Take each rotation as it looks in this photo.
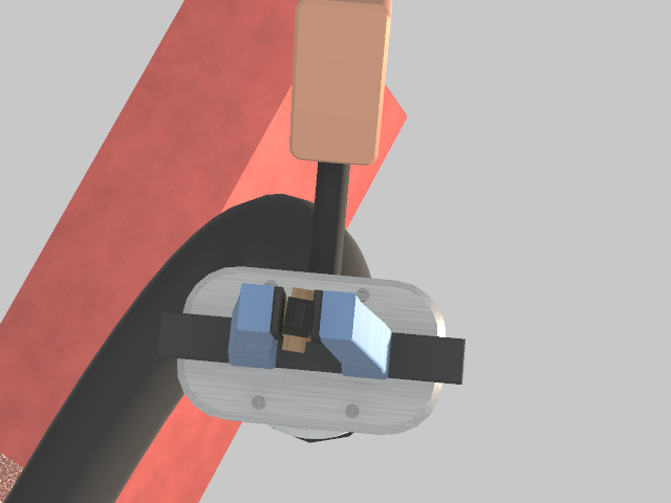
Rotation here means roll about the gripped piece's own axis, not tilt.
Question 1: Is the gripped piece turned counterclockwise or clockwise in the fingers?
Clockwise
